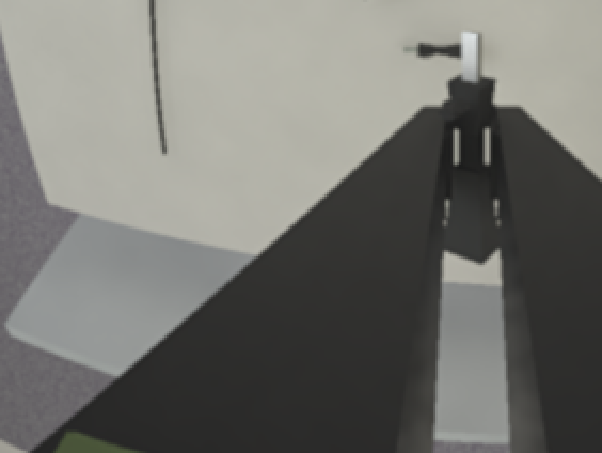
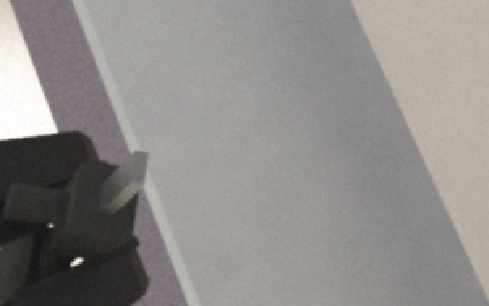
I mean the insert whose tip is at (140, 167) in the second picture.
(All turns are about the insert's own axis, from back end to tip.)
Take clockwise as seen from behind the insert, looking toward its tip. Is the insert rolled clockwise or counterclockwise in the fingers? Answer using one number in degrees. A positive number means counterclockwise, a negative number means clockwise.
32

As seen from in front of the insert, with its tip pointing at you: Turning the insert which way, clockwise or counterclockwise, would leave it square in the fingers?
Counterclockwise

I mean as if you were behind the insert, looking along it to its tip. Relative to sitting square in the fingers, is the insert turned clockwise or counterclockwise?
Counterclockwise
